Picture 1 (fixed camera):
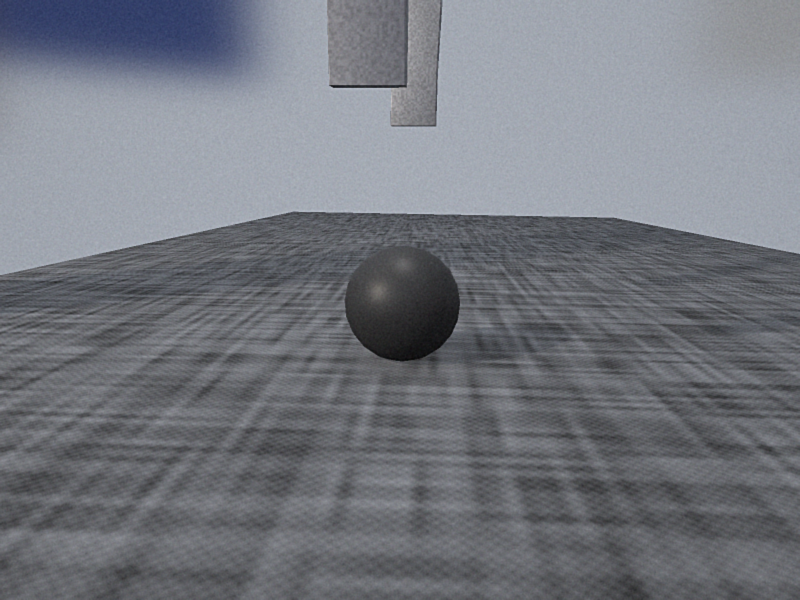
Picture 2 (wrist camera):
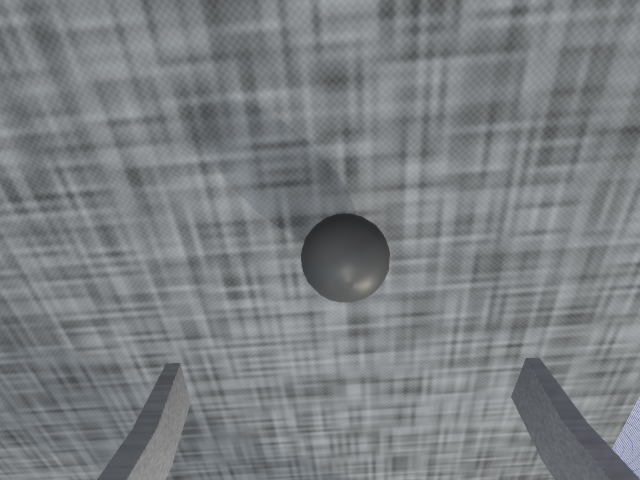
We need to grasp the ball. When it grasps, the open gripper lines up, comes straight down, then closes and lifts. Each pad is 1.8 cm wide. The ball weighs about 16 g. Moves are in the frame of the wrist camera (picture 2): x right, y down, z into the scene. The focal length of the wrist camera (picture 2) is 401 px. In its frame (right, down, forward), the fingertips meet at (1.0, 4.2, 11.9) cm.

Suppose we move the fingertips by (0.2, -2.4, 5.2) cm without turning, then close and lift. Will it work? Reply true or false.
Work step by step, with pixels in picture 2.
Open fingertips: (230, 284) and (462, 281)
Their height above the table: 2.2 cm
Way in: clear.
The fingers overlap it by 1.5 cm from their tips.
Width at the pads: 3.5 cm
Once gripped, the pads press on it about 10° from head-on.
Weight: about 16 g
Center of mass: (345, 257), 0.9 cm horizontally from the middle of where it's gripped
The pads can hold that.
Answer: true

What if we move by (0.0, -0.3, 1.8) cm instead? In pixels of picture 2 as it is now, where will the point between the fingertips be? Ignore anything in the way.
(348, 352)

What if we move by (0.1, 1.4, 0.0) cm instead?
(356, 427)

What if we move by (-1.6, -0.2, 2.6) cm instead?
(302, 349)
